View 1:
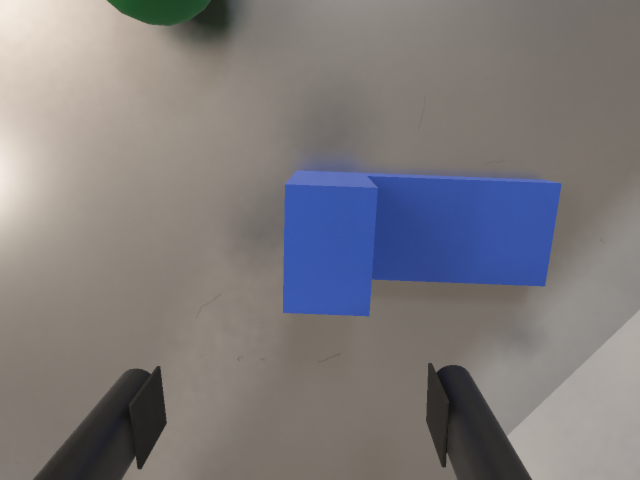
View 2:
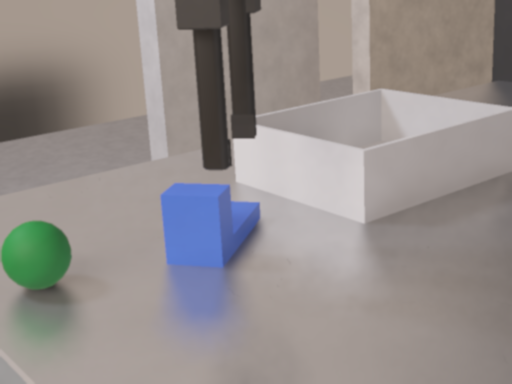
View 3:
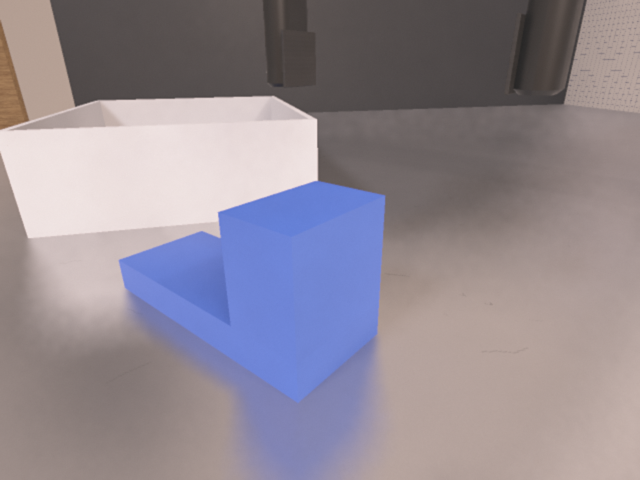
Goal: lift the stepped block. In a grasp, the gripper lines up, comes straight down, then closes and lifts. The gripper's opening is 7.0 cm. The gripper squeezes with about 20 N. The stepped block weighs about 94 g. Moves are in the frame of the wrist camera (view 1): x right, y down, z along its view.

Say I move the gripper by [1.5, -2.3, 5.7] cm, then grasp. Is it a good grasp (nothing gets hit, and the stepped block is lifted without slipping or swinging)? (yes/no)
yes

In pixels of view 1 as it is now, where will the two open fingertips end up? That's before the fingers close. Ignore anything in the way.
[251, 285] and [429, 282]

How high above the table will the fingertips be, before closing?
2.1 cm

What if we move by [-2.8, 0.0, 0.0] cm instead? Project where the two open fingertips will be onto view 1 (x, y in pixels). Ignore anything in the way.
[61, 394] and [322, 392]

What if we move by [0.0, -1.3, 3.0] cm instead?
[194, 326] and [405, 323]

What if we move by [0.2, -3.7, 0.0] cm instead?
[169, 257] and [432, 252]

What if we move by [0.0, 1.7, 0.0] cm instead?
[163, 457] and [426, 455]

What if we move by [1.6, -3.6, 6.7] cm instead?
[259, 253] and [428, 250]
